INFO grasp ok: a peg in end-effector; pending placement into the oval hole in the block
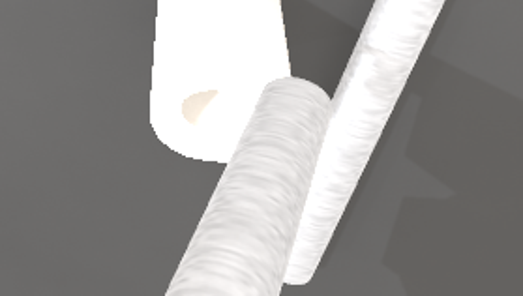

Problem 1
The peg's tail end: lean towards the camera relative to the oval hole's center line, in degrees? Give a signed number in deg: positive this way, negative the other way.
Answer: 15

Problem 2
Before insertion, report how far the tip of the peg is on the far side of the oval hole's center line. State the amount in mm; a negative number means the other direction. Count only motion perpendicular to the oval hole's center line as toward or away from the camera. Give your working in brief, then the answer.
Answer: Leading end at (297, 100), oval hole at (216, 113)
Gap along the axis ≈ 2.0 mm
Pushed straight in, it lands at (296, 92)
Its miss has a component of 16.0 px towards the camera
Scale that way ≈ 4.25 px/mm
Offset = 16.0 / 4.25 = 3.8 mm
Final answer: -3.8

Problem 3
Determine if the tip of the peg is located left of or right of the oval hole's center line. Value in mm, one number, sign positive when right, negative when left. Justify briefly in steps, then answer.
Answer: Leading end at (297, 100), oval hole at (216, 113)
Gap along the axis ≈ 2.0 mm
Pushed straight in, it lands at (296, 92)
Its miss has a component of 81.6 px right
Scale that way ≈ 5.48 px/mm
Offset = 81.6 / 5.48 = 14.9 mm
Final answer: 14.9

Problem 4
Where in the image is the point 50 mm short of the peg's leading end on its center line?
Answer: (226, 285)

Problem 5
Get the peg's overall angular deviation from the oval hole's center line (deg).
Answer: 21 degrees
